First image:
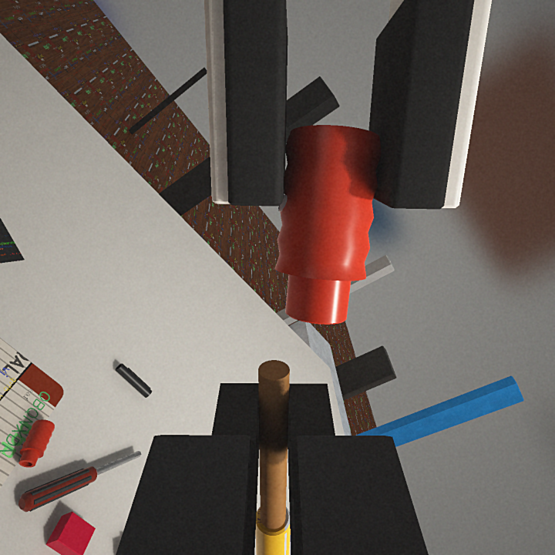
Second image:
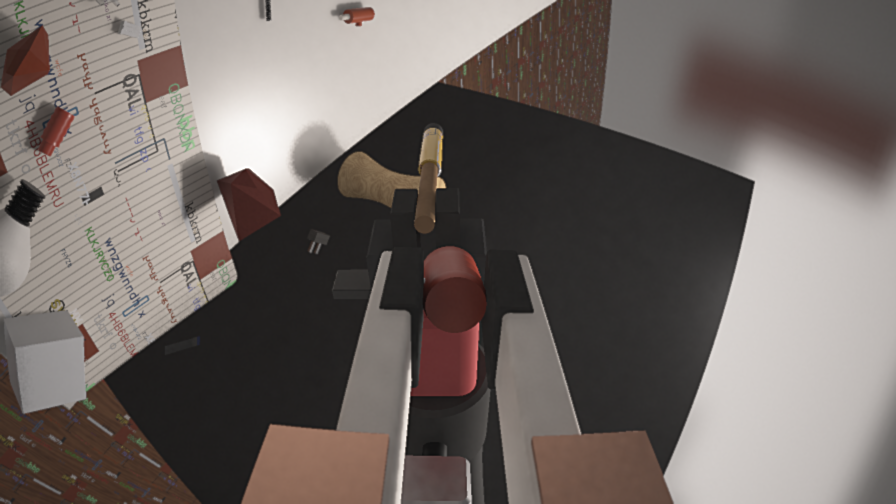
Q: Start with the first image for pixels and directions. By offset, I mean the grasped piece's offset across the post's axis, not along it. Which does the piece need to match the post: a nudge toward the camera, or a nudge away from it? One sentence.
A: It needs a nudge away from the camera.
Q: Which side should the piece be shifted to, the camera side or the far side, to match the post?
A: The far side, 5.4 mm.
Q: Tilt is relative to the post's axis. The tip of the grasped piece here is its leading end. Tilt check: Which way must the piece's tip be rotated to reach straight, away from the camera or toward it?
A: The tip must be rotated 15° away from the camera.
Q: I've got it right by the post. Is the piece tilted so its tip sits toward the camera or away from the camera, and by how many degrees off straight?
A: Tip toward the camera, 15°
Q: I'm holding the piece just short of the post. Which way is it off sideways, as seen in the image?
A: Right.
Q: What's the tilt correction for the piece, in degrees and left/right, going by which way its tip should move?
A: 4° right
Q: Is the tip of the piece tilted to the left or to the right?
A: The tip is tilted to the left.
